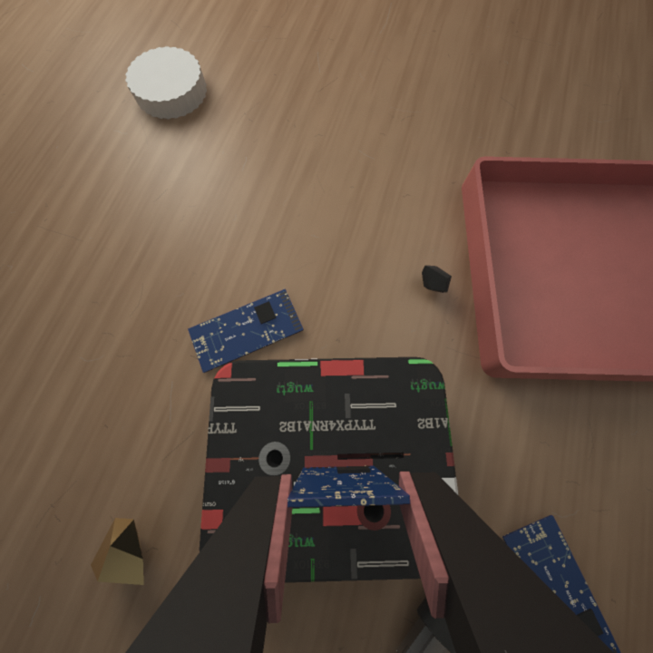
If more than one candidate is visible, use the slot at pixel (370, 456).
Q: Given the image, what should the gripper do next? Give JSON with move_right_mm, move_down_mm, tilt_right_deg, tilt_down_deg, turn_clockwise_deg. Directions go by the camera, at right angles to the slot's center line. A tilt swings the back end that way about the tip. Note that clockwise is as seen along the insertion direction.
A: {"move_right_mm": 12.0, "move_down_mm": -3.5, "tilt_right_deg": 0, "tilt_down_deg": 0, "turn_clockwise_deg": 0}
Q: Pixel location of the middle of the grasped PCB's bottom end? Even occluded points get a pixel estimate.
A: [338, 469]
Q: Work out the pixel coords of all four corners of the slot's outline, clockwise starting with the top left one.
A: [337, 453], [403, 452], [404, 458], [337, 459]
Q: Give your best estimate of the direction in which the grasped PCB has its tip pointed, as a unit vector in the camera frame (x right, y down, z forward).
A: [-0.01, 0.29, 0.96]
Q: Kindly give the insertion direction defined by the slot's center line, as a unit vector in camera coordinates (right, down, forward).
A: [-0.01, 0.29, 0.96]
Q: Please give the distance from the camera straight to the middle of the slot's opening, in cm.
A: 13.3 cm
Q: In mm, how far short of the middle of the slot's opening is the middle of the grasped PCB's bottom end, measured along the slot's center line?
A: Hard to tell from nearly end-on: about 5 to 19 mm. A side view would help.
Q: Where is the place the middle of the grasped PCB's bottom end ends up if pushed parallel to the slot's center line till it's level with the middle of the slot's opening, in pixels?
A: [337, 466]
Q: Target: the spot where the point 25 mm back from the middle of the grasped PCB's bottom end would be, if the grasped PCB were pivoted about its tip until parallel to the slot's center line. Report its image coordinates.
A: [342, 480]
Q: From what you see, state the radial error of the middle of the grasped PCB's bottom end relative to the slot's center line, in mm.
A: 12
